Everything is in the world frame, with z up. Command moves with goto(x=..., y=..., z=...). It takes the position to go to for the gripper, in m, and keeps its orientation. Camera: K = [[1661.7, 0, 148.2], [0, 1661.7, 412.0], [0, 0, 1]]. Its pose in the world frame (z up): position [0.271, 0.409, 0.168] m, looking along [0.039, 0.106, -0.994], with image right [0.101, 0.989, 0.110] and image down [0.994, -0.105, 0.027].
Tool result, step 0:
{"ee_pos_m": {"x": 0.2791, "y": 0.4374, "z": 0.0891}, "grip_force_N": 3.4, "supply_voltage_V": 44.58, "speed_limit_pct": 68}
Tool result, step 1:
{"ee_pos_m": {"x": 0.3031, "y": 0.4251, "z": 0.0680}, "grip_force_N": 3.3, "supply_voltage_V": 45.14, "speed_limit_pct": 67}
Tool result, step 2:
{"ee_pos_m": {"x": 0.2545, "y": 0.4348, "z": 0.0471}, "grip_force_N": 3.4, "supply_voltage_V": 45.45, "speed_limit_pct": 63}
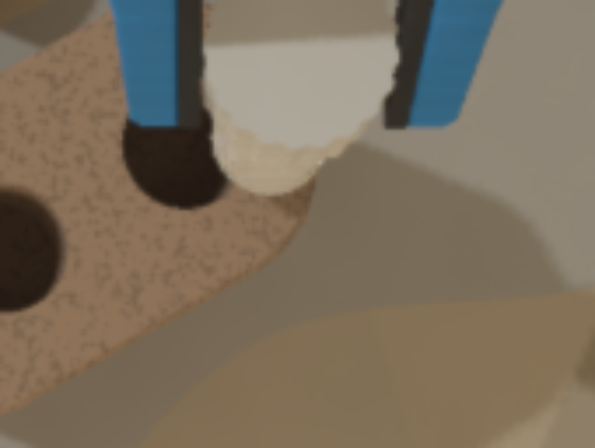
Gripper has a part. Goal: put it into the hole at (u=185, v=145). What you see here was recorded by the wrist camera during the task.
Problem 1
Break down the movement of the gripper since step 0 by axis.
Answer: {"x": -0.0246, "y": -0.0026, "z": -0.0420}
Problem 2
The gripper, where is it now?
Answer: {"x": 0.2545, "y": 0.4348, "z": 0.0471}
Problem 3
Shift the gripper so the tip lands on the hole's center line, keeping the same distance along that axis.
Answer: goto(x=0.2540, y=0.4273, z=0.0471)
